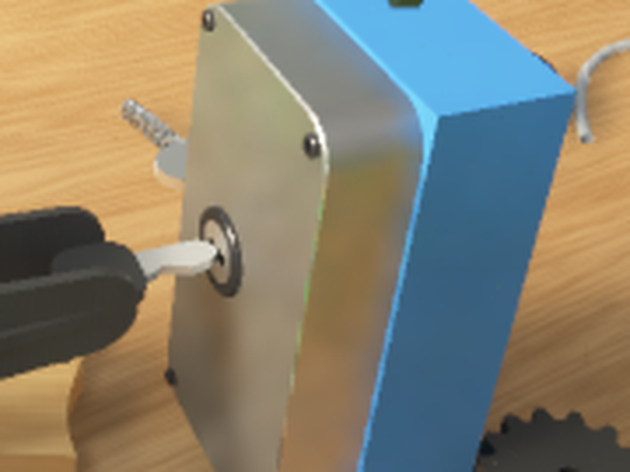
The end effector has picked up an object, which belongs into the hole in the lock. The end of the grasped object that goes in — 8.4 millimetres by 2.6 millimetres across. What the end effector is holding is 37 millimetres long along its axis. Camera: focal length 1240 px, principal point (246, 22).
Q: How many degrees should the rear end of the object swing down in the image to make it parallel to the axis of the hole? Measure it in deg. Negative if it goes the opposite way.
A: 0
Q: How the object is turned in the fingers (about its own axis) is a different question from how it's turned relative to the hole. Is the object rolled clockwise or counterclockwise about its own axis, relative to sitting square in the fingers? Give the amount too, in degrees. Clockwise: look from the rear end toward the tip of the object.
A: Can't tell exactly from this view: probably between 11° clockwise and 33° counterclockwise. A closer look or another angle would help.
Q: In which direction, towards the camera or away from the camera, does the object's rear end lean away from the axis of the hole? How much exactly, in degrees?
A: 0°
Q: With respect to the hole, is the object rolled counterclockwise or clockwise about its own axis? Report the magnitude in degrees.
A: Can't tell exactly from this view: somewhere between 20° clockwise and 24° counterclockwise. A closer look or another angle would help.
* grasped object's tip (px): (215, 252)
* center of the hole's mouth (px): (216, 251)
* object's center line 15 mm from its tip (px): (154, 266)
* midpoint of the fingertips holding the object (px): (118, 269)
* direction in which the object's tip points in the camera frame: [0.90, -0.12, 0.41]
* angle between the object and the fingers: 0°
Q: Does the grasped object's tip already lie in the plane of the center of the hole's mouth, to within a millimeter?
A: yes
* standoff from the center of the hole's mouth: 0.3 mm
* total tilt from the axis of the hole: 0°
